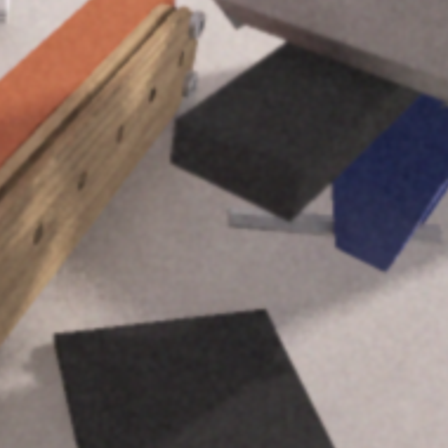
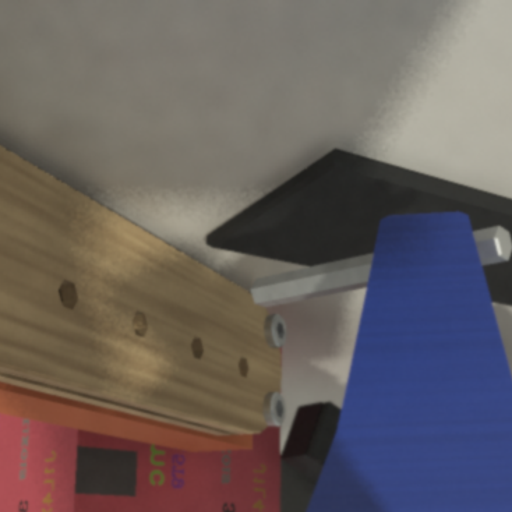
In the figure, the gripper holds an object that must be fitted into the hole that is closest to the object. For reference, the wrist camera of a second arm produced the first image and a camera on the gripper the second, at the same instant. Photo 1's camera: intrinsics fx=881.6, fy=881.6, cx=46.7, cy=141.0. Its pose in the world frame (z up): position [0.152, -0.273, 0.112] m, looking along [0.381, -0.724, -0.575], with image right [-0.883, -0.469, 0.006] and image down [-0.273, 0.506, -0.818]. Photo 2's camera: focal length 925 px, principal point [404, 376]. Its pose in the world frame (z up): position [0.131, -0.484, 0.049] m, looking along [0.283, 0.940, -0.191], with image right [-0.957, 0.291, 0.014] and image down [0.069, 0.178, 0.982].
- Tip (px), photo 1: [227, 216]
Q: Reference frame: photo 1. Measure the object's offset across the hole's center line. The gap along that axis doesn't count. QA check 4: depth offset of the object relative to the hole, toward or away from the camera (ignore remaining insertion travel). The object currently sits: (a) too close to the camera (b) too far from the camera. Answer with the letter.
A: a
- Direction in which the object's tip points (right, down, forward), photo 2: [-0.81, 0.10, 0.57]
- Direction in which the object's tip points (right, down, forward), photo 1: [-0.99, -0.08, 0.15]
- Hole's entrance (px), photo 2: [68, 294]
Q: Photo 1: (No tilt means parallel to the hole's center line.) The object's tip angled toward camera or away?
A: toward
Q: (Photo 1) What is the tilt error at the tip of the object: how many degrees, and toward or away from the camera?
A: 13° toward the camera
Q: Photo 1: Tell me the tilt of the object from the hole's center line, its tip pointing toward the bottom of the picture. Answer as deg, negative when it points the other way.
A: 13
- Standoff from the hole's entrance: 26.9 mm
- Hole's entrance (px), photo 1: [82, 180]
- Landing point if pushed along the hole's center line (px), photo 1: [82, 170]
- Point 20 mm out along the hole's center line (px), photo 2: [208, 279]
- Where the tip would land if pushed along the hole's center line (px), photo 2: [68, 312]
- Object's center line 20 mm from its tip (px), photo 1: [353, 227]
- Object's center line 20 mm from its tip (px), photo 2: [394, 265]
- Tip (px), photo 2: [259, 293]
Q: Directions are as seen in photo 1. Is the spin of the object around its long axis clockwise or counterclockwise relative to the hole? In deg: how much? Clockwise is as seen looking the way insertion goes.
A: 1 degree clockwise
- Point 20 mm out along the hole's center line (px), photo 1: [187, 214]
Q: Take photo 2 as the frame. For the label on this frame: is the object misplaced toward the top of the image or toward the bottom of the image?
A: Bottom
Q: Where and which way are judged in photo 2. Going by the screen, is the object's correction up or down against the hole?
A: The correction is up on the screen.
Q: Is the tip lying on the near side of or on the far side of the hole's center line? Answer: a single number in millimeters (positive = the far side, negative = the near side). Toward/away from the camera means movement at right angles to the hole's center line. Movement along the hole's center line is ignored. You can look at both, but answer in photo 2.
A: -0.6
